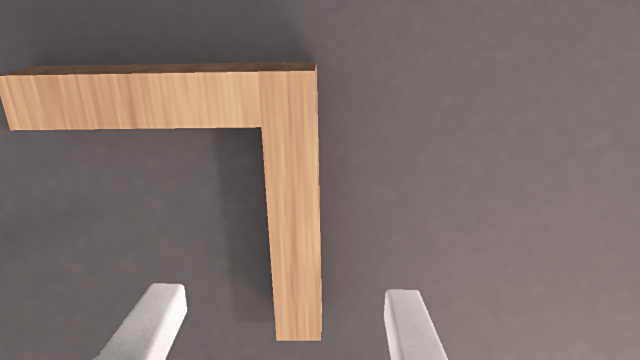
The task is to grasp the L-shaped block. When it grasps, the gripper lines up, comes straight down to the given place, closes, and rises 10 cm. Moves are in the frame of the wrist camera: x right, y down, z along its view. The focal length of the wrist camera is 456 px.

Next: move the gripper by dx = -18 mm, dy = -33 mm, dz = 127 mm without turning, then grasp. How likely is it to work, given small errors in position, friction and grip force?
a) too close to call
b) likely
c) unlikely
a
